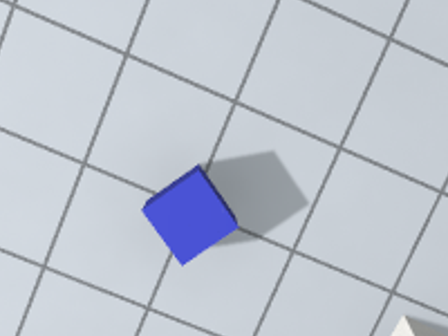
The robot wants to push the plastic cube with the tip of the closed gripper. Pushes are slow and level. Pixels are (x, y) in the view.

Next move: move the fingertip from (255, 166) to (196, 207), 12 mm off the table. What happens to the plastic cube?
It slides along with almost no turn.
